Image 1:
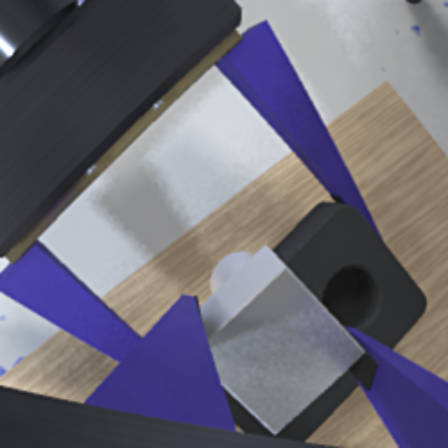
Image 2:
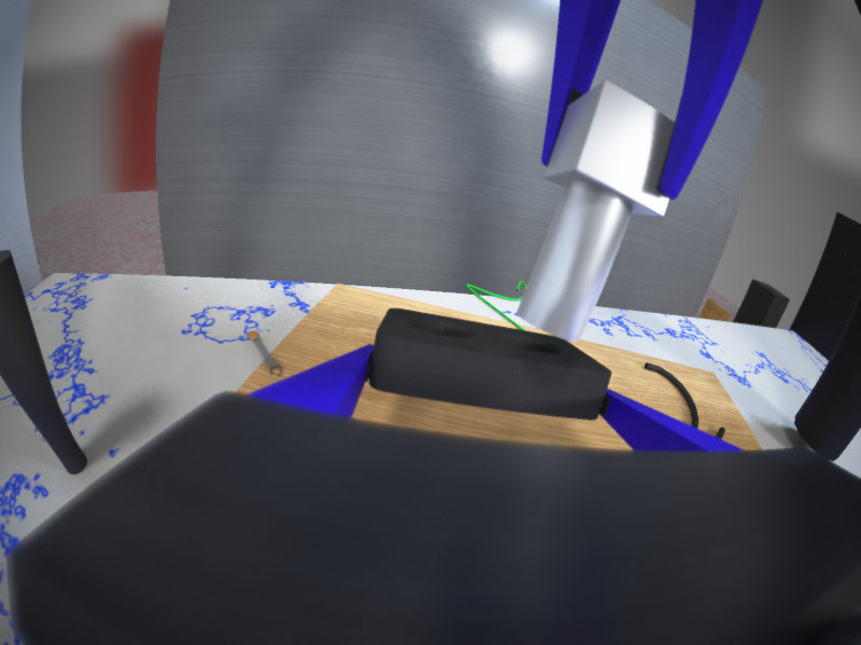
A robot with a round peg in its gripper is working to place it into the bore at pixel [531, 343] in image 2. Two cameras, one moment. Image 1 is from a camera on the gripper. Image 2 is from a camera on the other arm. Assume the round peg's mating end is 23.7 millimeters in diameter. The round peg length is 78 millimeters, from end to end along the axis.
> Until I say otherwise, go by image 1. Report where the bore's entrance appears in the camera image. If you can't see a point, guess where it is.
[283, 373]
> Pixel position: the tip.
[242, 283]
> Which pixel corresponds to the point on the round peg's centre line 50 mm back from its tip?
[263, 321]
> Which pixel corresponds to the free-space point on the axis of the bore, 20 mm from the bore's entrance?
[301, 390]
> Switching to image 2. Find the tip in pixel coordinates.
[548, 325]
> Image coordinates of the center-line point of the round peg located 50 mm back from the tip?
[602, 187]
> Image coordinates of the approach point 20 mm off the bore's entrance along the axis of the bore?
[541, 302]
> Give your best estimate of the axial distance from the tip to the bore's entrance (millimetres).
17 mm
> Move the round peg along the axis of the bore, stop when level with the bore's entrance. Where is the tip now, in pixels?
[536, 372]
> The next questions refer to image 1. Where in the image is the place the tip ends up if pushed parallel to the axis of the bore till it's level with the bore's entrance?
[229, 274]
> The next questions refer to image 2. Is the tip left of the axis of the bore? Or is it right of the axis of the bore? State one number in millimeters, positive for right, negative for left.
5
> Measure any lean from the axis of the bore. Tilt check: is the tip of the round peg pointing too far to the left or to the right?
left
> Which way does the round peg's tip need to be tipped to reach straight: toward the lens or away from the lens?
Toward the lens, by 3°.
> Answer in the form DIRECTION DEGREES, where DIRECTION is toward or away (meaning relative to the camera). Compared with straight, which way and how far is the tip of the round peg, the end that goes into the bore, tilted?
away 3
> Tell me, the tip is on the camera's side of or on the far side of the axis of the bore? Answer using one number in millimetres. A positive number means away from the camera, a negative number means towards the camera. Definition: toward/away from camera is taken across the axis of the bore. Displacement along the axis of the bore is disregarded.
-50
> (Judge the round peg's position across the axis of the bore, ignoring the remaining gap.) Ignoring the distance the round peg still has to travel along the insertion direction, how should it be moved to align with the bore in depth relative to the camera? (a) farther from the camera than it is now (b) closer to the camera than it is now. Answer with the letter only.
a
